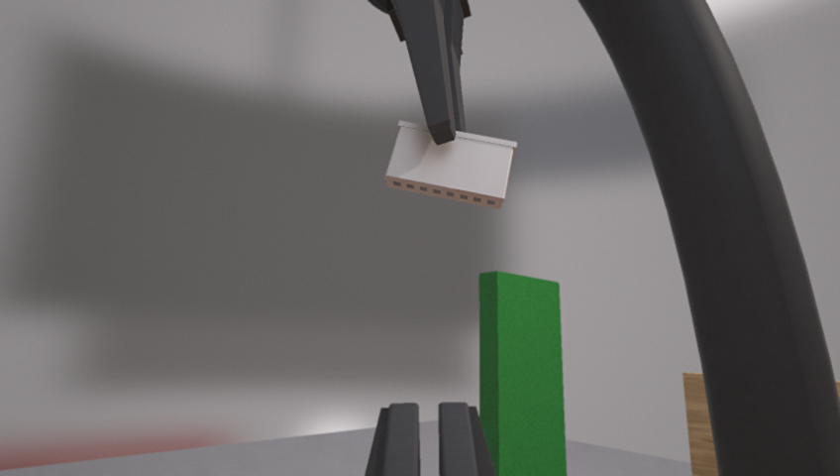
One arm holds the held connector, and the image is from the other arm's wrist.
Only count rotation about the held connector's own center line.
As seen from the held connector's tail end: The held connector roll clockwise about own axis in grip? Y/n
No

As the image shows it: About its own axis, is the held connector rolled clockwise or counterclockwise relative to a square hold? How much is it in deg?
20° clockwise

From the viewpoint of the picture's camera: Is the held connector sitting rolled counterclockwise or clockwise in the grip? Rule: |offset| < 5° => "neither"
Clockwise

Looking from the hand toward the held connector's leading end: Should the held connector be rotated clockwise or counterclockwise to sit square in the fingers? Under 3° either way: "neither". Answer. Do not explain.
Clockwise
